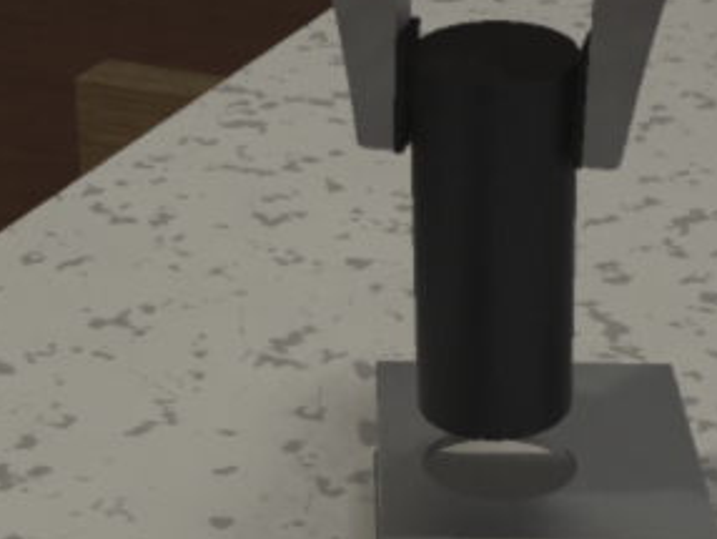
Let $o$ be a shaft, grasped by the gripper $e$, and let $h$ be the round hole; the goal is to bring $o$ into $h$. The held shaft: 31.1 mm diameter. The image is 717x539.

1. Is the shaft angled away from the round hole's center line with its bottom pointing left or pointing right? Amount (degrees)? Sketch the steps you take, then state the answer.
Bottom at (494, 399)
50 mm back along its center line: (494, 170)
If it were straight, that would be at (505, 162)
The difference has a component of 11.3 px left
At about 5.31 px/mm, that's 11.3 / 5.31 = 2.1 mm
Its back end leans asin(2.1 / 50) = 2° that way, so its bottom points right
Answer: Right, 2°
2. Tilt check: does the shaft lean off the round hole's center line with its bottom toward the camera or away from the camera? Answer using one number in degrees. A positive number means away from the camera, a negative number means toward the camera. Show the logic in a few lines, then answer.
Bottom at (494, 399)
50 mm back along its center line: (494, 170)
If it were straight, that would be at (505, 162)
The difference has a component of 8.0 px toward the camera
At about 1.87 px/mm, that's 8.0 / 1.87 = 4.3 mm
Its back end leans asin(4.3 / 50) = 5° that way, so its bottom points away from the camera
Answer: 5
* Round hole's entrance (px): (499, 462)
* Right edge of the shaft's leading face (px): (572, 400)
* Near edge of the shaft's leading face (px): (492, 440)
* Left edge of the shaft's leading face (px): (417, 399)
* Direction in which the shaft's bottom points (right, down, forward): [0.03, 0.82, 0.58]
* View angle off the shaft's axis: 59°
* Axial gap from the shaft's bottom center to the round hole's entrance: 13.9 mm
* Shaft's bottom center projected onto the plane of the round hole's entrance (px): (491, 461)
